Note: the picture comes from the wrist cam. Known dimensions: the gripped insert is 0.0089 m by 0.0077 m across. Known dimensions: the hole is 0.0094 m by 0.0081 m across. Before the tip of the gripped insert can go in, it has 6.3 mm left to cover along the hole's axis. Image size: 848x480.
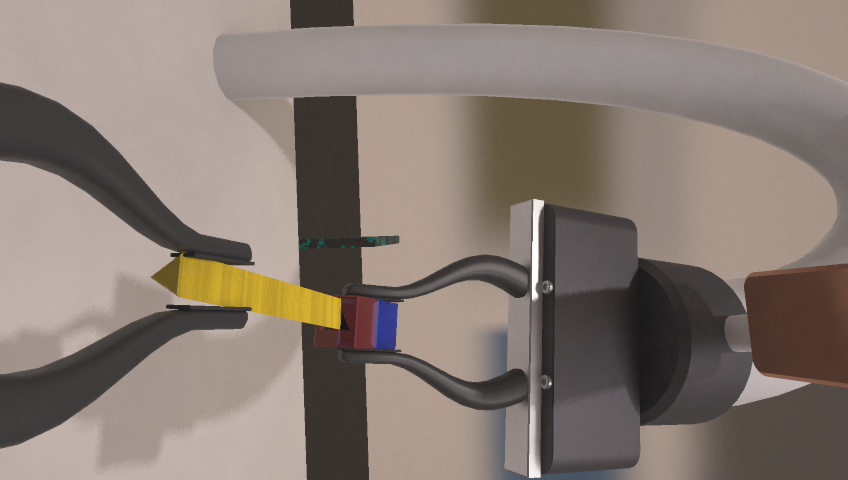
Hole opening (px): (335, 321)
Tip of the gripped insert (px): (333, 314)
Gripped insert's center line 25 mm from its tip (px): (285, 303)
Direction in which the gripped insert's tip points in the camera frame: [0.34, 0.23, 0.91]
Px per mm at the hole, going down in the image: 3.3
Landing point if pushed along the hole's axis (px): (343, 315)
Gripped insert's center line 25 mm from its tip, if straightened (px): (287, 308)
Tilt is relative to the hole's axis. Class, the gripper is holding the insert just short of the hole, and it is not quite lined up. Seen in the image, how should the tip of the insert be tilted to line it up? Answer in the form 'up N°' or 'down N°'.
up 3°
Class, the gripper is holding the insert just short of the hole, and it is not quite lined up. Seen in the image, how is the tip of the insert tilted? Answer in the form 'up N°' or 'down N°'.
down 3°
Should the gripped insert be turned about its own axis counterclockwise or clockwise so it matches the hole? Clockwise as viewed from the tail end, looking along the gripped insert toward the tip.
Counterclockwise
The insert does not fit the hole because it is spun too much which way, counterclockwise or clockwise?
clockwise
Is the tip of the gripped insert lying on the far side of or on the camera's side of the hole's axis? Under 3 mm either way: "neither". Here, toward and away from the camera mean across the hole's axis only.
neither
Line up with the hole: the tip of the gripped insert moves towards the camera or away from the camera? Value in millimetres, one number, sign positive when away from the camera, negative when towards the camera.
2.2
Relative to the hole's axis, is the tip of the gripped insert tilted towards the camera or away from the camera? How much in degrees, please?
2 deg towards
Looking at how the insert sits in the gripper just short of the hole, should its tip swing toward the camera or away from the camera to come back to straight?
Its tip should swing 2° away from the camera.
